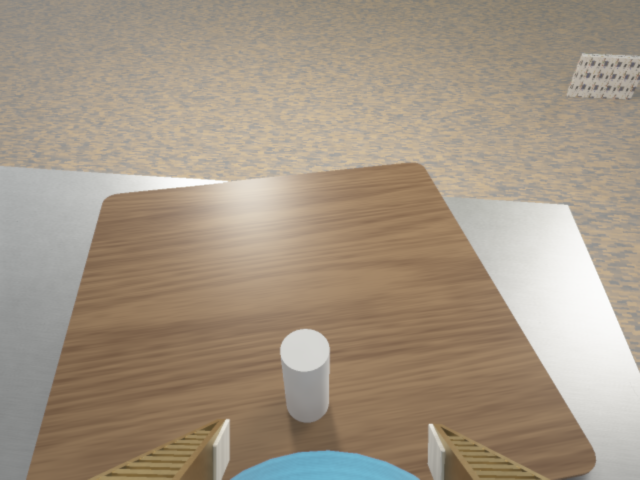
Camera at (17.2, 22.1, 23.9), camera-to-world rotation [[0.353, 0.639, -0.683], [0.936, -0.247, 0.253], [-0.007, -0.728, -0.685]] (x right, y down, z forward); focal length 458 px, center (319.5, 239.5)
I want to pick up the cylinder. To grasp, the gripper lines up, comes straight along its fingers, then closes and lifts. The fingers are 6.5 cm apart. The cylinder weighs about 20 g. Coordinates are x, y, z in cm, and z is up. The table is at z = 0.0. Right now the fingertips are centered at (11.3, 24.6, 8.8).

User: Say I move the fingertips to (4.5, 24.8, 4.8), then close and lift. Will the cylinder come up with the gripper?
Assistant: Yes.
